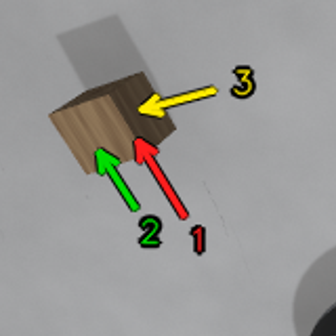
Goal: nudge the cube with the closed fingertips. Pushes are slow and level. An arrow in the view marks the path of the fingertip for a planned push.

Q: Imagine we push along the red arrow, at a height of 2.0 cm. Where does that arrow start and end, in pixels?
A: From (183, 215) to (138, 141)

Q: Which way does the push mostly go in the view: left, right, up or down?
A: up

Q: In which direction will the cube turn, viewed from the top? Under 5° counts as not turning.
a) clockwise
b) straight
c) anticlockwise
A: c
